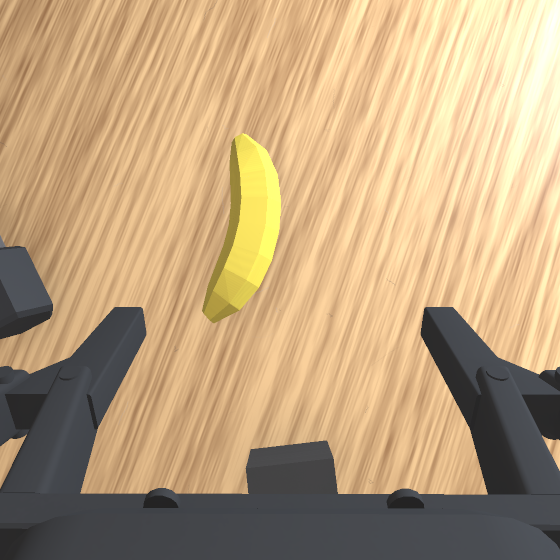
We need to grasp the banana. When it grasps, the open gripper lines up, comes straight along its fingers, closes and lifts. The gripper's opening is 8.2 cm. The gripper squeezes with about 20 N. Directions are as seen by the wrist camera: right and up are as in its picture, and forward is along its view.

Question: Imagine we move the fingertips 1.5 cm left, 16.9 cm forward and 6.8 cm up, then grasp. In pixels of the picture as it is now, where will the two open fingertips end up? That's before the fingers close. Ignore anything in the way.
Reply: (198, 196) and (320, 196)

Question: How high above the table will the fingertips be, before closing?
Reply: 0.9 cm

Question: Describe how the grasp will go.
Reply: It's held firmly, and lifts cleanly.

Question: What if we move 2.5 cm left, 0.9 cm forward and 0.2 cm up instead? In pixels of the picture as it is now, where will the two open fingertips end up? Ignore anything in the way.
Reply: (75, 313) and (335, 313)

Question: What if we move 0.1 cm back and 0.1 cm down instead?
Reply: (143, 325) and (423, 325)

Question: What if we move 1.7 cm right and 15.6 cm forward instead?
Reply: (243, 299) and (371, 299)

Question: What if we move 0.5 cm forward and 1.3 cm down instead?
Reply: (149, 363) and (417, 363)

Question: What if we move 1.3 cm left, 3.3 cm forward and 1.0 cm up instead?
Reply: (136, 285) and (358, 284)

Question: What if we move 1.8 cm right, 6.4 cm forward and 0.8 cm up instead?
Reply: (230, 290) and (418, 290)
